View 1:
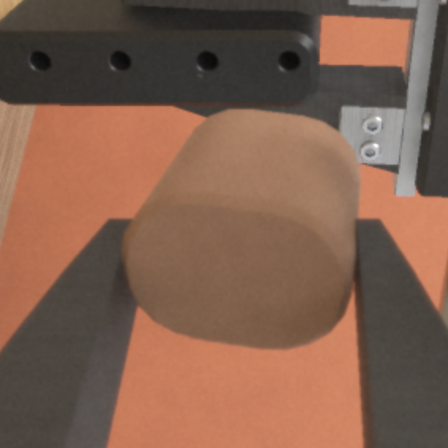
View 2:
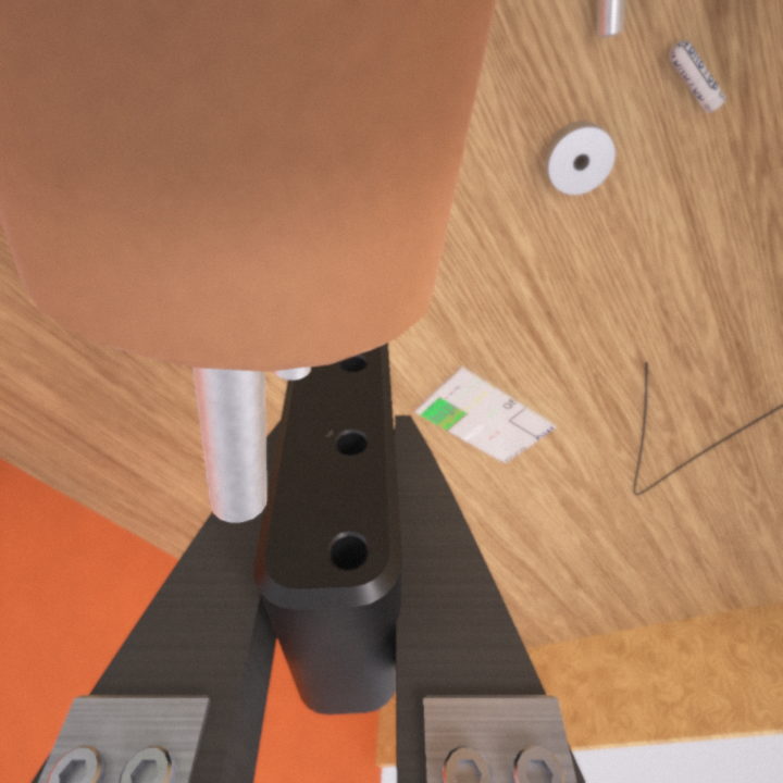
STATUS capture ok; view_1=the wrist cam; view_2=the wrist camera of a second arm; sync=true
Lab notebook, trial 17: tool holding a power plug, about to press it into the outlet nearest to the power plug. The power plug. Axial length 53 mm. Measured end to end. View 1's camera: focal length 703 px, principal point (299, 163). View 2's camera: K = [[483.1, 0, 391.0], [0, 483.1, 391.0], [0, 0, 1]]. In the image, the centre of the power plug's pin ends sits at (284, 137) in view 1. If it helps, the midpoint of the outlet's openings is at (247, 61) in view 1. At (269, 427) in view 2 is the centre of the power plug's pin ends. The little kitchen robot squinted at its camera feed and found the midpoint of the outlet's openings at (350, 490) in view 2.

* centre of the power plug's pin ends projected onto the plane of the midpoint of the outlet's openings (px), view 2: (299, 553)

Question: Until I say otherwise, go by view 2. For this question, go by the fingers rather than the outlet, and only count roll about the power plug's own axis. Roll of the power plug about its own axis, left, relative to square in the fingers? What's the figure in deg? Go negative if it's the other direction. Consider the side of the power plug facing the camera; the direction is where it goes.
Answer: 6
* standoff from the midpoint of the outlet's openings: 0.0234 m
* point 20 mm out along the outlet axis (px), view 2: (340, 386)

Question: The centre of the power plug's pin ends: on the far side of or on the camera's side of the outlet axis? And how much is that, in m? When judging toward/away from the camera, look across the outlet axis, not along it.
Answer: camera's side, 0.0083 m

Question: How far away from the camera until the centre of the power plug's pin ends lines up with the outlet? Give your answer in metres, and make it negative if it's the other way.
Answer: 0.0083
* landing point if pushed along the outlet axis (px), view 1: (290, 86)

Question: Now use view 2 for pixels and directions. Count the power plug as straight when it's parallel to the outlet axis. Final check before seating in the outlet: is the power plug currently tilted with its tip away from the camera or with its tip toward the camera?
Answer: It is tilted with its tip 2° toward the camera.

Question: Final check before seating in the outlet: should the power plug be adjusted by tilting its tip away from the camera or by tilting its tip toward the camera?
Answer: It should be adjusted by tilting its tip 2° away from the camera.

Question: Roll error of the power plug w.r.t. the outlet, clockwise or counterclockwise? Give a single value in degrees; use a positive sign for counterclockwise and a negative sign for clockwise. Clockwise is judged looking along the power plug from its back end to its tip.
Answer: -6

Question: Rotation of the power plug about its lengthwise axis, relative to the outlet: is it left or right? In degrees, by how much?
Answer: left, 6°
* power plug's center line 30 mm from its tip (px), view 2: (265, 54)
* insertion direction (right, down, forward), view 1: [0.05, -0.54, 0.84]
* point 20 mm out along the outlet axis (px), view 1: (237, 102)

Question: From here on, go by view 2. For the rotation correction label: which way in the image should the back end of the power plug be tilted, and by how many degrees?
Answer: Left, 9°

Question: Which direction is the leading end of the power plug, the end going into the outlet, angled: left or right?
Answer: left
